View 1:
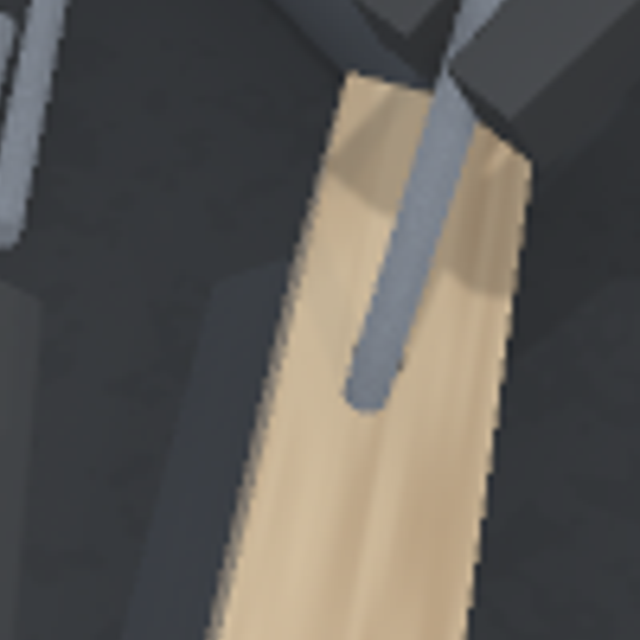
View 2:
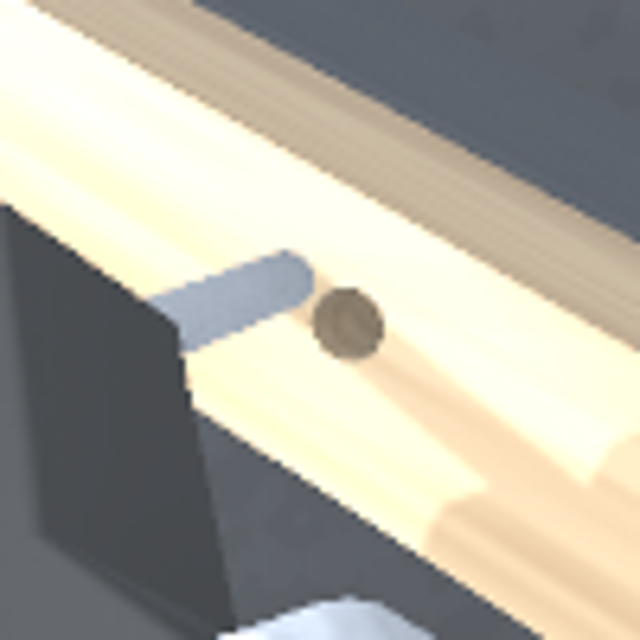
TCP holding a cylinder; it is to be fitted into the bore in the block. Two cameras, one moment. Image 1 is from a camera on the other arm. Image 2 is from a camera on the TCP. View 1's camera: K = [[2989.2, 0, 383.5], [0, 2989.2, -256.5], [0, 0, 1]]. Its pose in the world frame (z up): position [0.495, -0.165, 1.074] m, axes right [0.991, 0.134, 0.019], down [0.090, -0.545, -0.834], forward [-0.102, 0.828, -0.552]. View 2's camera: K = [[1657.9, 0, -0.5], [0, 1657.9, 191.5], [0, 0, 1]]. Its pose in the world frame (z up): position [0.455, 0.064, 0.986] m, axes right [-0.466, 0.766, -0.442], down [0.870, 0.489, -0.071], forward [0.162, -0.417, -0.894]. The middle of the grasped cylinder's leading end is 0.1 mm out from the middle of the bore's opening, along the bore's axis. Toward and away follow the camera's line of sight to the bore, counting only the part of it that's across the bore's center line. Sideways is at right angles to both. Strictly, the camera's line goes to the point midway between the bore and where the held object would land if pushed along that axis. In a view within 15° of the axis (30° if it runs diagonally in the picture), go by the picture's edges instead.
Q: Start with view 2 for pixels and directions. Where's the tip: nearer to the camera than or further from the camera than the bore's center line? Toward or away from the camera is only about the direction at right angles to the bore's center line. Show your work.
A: View 2: tip at (286, 279), bore at (347, 324)
View 1: tip at (365, 395), bore at (378, 356)
Let g be the gap along the axis, d the offset away from view 2's camera, and s the offset downward in view 2
s ≈ -4.7 mm
In view 2 it looks 2.4 mm out along the axis: 0.38 g + 0.92 d + 0.05 s = 2.4
In view 1 it looks -3.8 mm out along the axis: 0.7 g - 0.37 d + 0.61 s = -3.8
Solving: g = 0.1 mm, d = 2.8 mm
=> further
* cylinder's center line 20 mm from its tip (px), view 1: (412, 244)
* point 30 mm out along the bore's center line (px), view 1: (451, 127)
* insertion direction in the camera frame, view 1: [-0.22, 0.80, 0.56]
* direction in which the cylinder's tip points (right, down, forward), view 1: [-0.22, 0.80, 0.56]
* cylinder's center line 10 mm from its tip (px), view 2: (230, 301)
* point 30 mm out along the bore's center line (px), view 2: (161, 416)
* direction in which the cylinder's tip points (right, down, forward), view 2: [0.53, -0.10, 0.84]
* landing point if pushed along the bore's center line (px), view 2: (287, 279)
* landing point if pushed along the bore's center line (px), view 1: (364, 396)
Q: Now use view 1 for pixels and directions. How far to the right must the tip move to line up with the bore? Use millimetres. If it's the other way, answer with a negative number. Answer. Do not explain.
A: 0.1
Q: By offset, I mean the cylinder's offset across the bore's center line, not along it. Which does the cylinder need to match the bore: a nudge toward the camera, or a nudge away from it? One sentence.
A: It needs a nudge away from the camera.
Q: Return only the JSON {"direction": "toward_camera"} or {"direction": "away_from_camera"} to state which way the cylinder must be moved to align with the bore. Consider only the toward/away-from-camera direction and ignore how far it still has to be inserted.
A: {"direction": "away_from_camera"}
